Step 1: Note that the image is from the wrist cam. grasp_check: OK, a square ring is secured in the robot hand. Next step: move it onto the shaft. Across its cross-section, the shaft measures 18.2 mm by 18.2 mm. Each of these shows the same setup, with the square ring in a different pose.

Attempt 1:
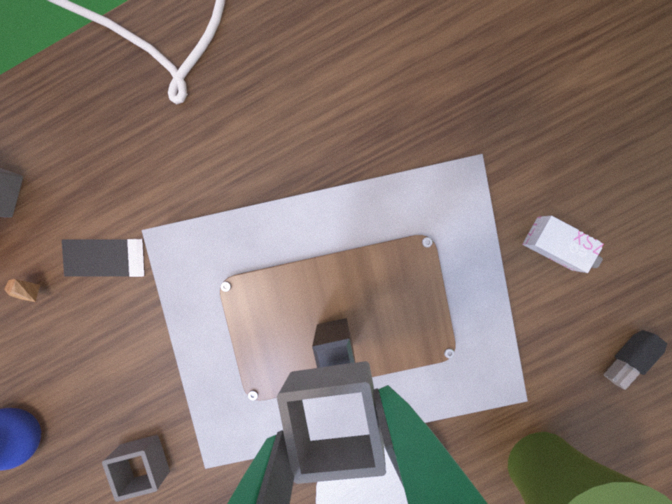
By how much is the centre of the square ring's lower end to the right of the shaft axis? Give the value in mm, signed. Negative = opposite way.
1

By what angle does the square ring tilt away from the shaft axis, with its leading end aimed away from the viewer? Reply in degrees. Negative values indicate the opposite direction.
1

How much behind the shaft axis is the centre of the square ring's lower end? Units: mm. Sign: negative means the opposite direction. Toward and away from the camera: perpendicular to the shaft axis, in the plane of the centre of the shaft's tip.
2

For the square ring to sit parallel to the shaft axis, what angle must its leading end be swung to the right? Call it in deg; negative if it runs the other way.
-6

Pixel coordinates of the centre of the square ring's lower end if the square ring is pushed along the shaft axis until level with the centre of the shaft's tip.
(335, 367)

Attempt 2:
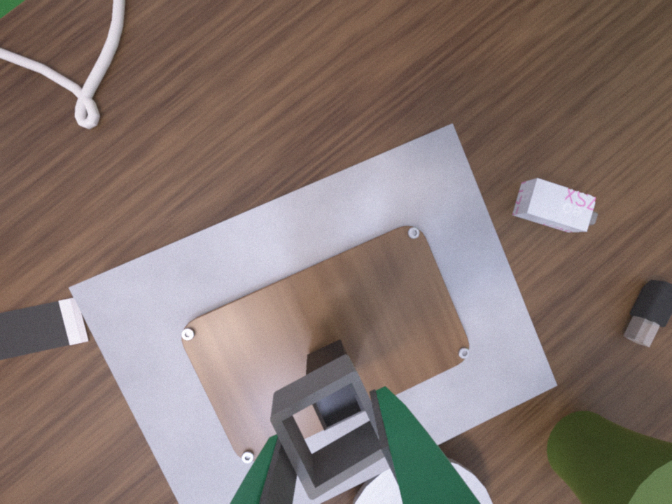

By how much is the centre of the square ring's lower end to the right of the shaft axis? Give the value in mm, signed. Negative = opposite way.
-4

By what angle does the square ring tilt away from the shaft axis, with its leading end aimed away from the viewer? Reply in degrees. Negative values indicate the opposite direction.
1

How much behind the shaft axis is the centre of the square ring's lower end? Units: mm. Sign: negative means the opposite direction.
0

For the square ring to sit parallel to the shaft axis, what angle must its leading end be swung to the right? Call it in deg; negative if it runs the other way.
5

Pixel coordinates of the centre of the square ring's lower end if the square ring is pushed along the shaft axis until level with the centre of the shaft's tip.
(327, 404)

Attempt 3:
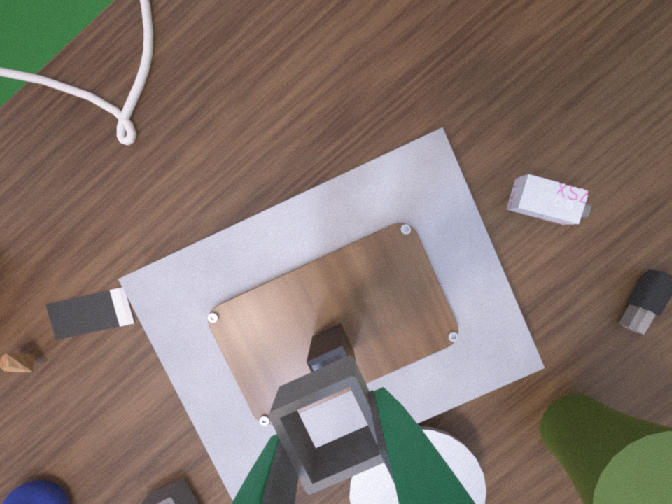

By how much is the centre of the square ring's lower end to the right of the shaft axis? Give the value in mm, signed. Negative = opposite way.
0

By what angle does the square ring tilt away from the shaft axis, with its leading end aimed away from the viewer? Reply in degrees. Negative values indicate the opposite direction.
0

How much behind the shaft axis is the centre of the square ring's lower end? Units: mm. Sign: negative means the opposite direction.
0

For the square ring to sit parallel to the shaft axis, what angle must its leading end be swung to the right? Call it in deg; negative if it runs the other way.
0

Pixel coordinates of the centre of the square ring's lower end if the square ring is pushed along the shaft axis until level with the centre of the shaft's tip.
(332, 373)

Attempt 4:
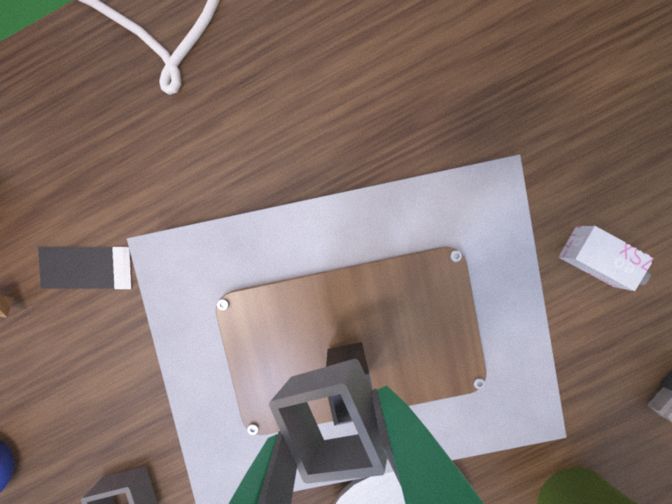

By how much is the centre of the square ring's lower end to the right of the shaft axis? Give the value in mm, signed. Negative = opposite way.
-5

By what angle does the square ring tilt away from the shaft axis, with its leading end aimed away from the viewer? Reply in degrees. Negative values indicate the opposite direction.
-4

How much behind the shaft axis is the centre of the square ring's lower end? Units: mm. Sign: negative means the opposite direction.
-4

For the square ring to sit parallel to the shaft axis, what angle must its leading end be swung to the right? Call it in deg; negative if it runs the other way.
-19

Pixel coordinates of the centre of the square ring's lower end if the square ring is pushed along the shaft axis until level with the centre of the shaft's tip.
(338, 393)
